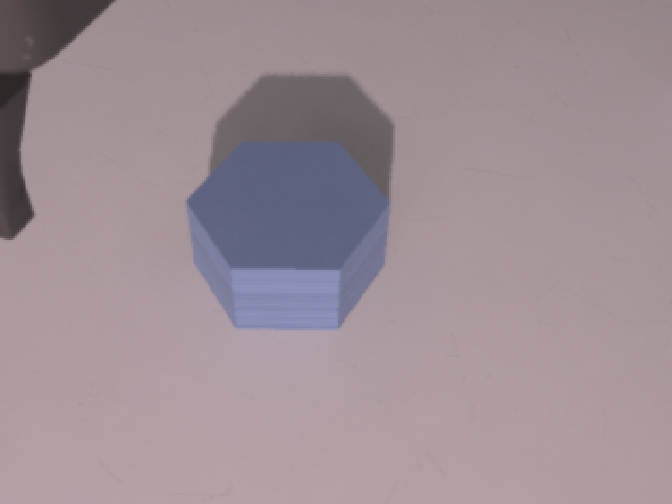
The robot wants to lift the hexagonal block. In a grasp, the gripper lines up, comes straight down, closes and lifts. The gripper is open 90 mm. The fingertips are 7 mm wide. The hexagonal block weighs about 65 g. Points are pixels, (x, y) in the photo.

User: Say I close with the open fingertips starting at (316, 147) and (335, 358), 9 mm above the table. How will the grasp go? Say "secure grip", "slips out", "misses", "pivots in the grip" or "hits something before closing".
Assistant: secure grip
